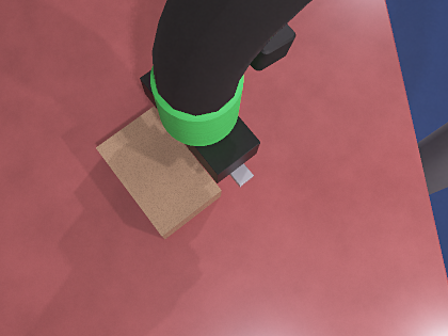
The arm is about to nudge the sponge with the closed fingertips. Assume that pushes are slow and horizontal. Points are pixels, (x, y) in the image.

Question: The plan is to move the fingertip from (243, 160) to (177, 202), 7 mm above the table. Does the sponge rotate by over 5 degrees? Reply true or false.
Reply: true
